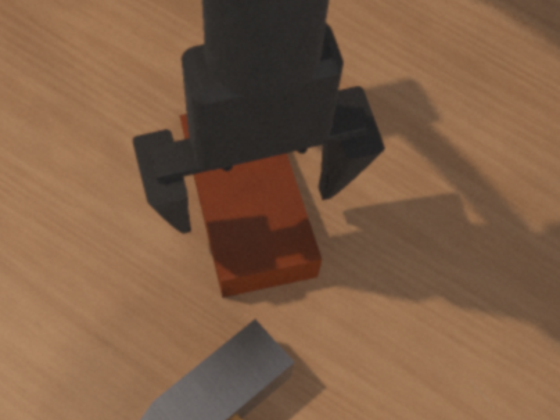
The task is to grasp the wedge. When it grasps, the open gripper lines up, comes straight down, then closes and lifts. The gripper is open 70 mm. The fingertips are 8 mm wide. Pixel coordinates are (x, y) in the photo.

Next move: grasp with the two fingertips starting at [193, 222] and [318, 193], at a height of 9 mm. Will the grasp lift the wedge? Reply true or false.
true
